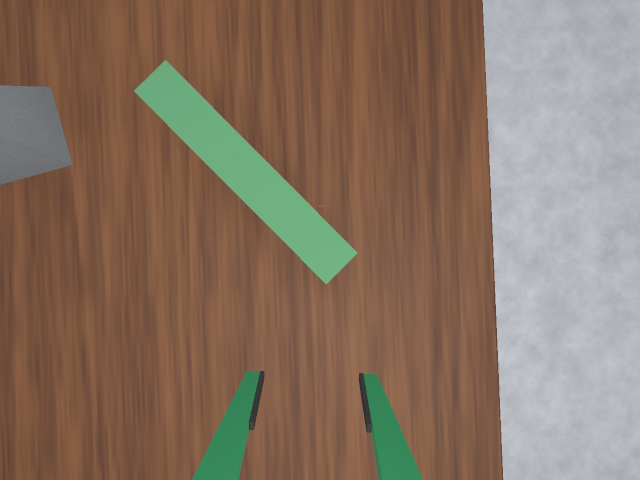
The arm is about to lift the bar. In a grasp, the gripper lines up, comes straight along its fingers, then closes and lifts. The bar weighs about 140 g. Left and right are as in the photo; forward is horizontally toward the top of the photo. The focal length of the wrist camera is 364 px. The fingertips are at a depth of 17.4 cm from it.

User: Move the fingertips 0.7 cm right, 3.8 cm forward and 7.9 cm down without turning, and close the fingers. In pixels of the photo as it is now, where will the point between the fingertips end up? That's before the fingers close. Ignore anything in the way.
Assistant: (322, 279)

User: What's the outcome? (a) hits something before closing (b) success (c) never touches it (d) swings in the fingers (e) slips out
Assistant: e
